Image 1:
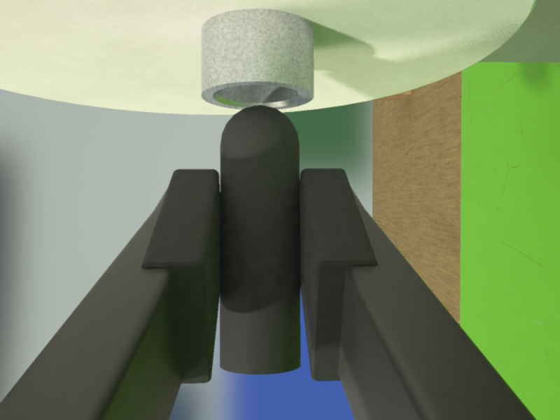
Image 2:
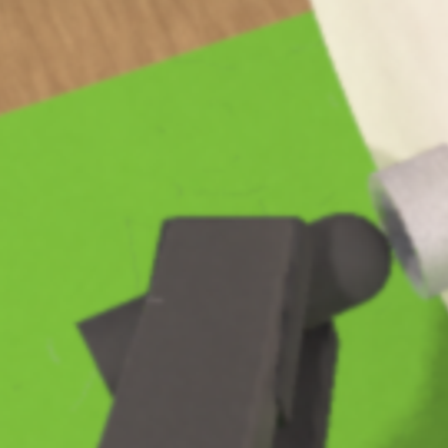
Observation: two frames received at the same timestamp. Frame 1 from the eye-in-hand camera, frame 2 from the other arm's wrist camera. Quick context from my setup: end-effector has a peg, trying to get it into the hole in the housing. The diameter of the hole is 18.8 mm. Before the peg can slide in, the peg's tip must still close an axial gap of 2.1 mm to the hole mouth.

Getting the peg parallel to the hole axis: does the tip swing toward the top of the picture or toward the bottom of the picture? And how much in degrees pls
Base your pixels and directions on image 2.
0 degrees
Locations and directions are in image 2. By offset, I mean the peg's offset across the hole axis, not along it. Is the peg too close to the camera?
No.
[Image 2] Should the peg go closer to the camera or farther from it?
Closer
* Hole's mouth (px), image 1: x=257, y=97
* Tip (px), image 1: x=259, y=107
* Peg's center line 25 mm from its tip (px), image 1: x=260, y=214
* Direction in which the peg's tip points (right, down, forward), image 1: [0.00, -1.00, 0.05]
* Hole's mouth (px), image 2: x=398, y=237
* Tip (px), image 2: x=387, y=241
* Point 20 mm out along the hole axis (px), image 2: x=302, y=279
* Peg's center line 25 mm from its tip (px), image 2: x=266, y=294
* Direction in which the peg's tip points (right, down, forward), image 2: [0.87, -0.43, 0.24]
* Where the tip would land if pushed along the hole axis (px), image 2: x=397, y=237
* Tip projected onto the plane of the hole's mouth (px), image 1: x=259, y=98
